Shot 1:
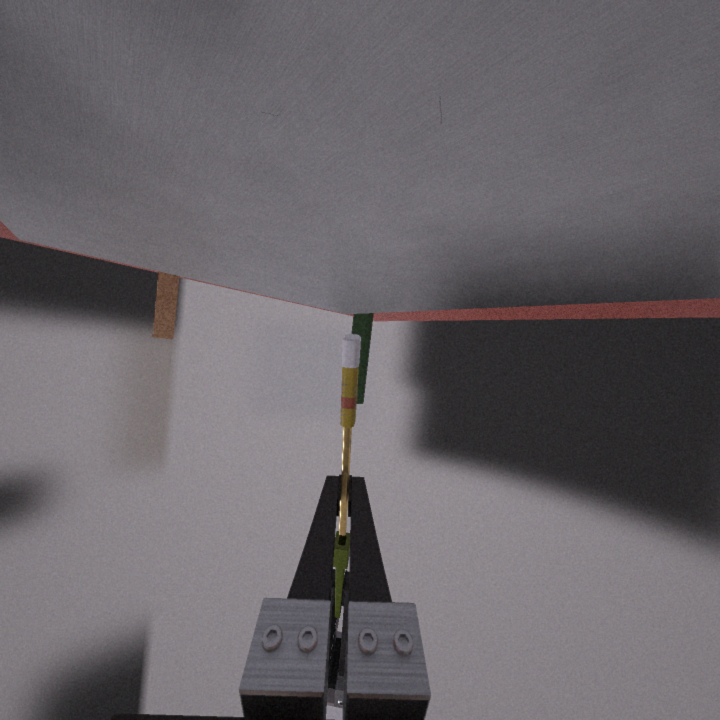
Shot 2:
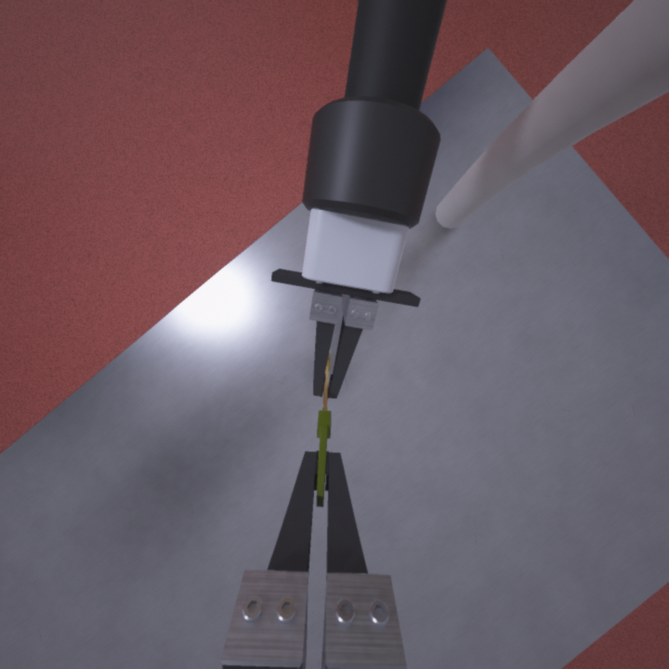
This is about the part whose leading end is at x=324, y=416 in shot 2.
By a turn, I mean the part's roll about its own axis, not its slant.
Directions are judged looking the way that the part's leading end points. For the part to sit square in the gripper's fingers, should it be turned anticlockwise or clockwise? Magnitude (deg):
0 degrees
